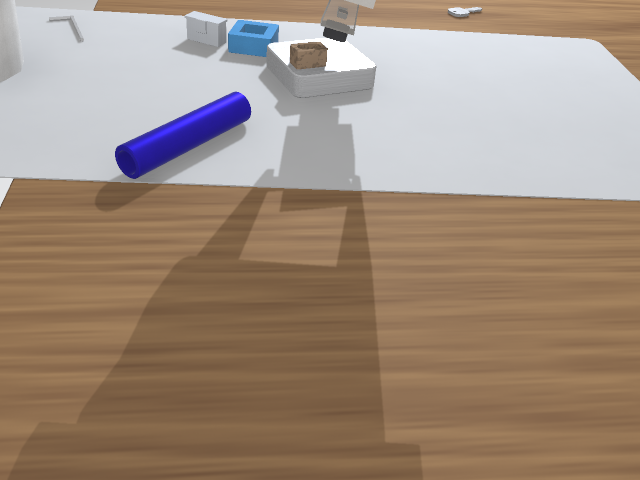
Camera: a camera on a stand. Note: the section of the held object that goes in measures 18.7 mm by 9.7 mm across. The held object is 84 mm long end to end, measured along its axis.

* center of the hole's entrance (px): [309, 46]
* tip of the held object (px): [333, 38]
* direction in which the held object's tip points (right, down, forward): [-0.28, 0.82, 0.50]
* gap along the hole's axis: 4 mm
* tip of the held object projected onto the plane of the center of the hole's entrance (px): [333, 43]
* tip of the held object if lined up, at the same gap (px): [309, 41]
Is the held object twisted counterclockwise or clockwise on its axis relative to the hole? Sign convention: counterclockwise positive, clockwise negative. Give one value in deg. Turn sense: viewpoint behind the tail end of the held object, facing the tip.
-27
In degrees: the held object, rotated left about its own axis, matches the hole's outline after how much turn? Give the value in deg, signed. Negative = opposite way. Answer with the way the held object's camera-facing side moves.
-27
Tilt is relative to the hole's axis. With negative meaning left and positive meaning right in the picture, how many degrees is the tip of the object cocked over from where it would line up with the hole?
-12°
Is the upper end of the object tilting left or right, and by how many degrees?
Right, 12 degrees
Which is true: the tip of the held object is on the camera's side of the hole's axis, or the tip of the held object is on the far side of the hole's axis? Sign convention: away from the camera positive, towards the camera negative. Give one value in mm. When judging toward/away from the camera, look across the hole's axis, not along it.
10
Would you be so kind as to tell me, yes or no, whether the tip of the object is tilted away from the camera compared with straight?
No
